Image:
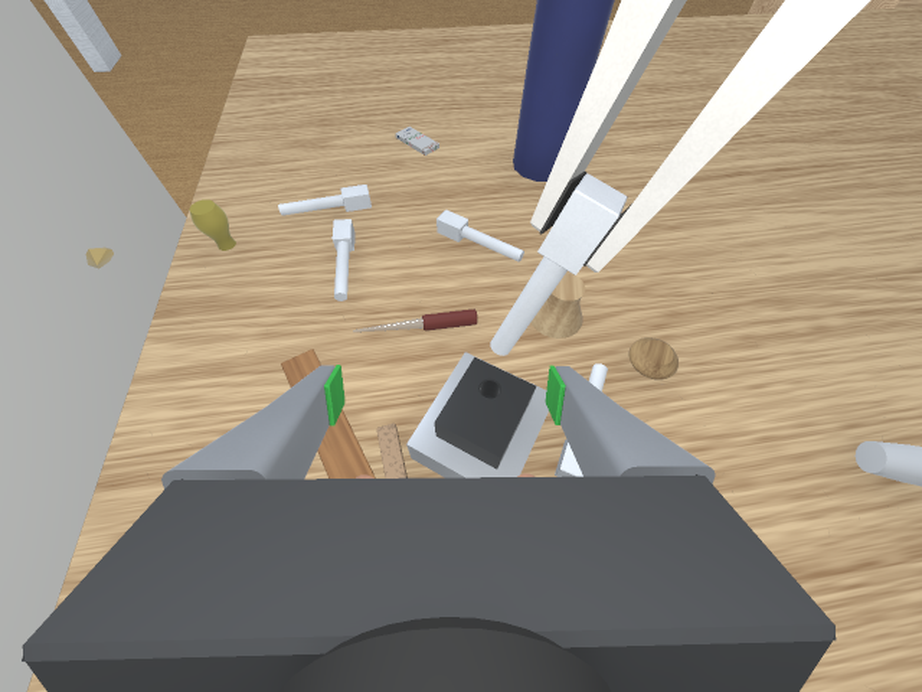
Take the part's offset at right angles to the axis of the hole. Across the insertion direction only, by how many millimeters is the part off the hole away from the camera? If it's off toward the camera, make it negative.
+2.2 mm

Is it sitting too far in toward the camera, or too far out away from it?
Too far out away from it

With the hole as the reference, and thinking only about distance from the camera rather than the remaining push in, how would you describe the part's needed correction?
Closer to the camera

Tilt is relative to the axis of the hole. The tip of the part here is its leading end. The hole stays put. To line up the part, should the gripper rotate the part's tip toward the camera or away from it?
Rotate the tip 8° away from the camera.

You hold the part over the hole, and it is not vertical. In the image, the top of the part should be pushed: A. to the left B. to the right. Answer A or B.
A
